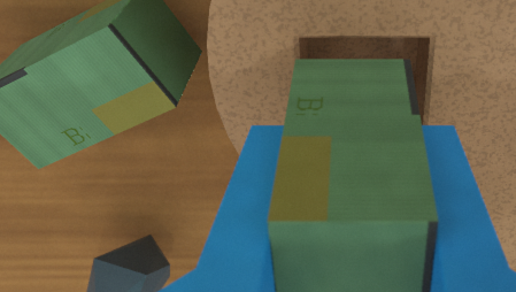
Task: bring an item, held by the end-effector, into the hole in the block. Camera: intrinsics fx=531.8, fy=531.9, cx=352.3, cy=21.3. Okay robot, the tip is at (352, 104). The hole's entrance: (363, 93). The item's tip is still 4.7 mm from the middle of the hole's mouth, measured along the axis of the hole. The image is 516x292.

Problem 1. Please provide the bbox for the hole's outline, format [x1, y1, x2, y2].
[298, 40, 430, 141]
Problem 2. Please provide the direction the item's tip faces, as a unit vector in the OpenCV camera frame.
[0.00, -0.48, 0.88]
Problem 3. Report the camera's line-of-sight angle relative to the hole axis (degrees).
37
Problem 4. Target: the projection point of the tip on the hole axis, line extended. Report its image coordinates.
(364, 110)
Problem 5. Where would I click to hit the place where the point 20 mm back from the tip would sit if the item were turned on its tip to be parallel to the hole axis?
(352, 198)
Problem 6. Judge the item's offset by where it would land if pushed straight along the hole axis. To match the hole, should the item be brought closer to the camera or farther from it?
Farther
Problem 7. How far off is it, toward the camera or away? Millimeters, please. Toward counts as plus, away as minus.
+1.3 mm
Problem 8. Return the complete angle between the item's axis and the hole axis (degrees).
0
